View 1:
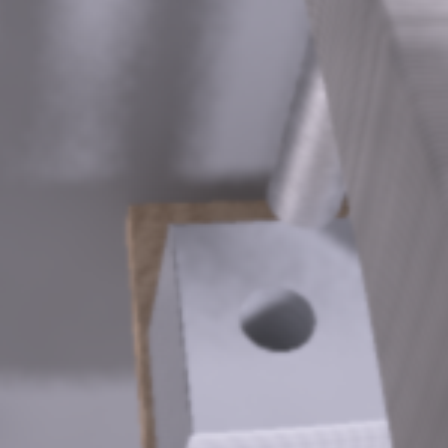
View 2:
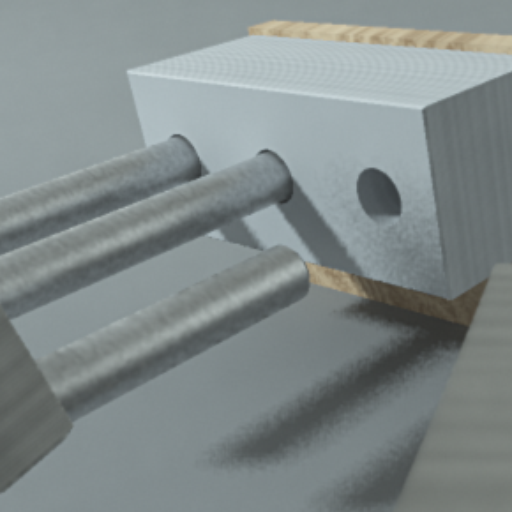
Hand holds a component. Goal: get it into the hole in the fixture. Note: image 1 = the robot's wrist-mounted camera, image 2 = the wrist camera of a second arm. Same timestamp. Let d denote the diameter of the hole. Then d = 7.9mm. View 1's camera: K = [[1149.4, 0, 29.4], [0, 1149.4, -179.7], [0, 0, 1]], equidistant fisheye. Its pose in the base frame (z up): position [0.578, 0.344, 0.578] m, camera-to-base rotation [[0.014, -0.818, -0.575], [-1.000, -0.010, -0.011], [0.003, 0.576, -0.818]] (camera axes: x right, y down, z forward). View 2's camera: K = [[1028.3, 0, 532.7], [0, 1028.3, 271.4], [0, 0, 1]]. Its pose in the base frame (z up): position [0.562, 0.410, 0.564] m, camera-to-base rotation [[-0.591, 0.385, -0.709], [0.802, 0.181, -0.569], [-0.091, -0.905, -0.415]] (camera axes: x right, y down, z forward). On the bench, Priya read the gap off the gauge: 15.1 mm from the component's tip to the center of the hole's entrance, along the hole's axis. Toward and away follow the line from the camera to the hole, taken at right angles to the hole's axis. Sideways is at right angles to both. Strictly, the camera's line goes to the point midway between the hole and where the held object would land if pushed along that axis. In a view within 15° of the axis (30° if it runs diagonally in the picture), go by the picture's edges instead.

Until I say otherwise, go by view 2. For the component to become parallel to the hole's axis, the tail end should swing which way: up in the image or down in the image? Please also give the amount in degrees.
0°

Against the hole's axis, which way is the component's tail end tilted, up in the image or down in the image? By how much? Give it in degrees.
0°

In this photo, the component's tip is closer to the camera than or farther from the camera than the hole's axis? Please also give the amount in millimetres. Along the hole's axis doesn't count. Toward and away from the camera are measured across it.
Farther, 2 mm

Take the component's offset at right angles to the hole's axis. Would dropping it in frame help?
No

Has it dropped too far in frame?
Yes
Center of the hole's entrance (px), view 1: [277, 319]
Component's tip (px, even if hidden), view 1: [302, 203]
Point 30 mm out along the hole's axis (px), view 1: [340, 133]
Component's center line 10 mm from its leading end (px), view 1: [323, 135]
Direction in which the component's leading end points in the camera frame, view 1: [-0.01, 0.82, 0.58]
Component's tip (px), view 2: [293, 269]
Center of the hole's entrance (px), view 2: [378, 197]
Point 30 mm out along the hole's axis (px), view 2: [183, 290]
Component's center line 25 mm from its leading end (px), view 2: [107, 364]
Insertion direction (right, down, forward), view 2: [0.59, -0.38, 0.71]
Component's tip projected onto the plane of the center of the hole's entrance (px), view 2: [382, 224]
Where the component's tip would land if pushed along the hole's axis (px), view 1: [274, 287]
